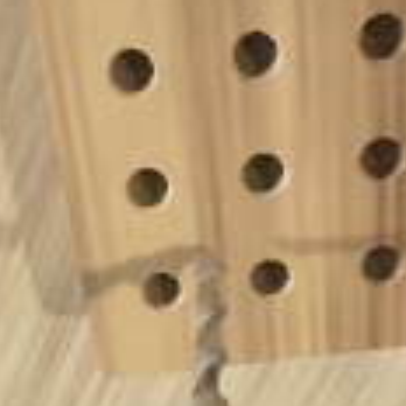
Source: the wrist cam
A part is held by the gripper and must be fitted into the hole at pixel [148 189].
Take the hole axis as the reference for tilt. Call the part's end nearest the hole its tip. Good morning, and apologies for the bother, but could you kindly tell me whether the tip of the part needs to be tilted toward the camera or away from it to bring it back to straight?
Toward
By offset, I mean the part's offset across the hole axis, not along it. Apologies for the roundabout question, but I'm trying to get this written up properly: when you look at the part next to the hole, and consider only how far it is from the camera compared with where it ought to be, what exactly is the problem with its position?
It's too far from the camera
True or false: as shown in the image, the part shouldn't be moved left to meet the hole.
False
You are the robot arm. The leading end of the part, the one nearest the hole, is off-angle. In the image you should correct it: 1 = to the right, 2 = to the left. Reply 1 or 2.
2
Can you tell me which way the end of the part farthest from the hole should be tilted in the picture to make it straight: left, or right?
Right
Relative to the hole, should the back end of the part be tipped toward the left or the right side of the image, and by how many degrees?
Toward the right side, 2 degrees
